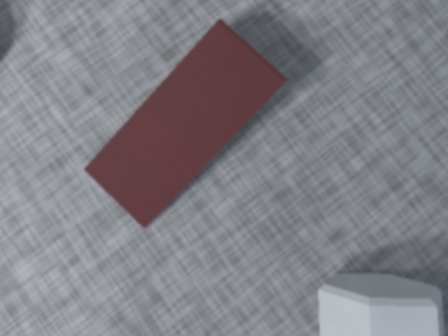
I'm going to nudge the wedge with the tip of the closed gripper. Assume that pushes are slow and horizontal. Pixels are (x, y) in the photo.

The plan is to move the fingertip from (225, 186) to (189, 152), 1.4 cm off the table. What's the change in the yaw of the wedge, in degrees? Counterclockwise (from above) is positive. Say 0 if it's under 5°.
-17
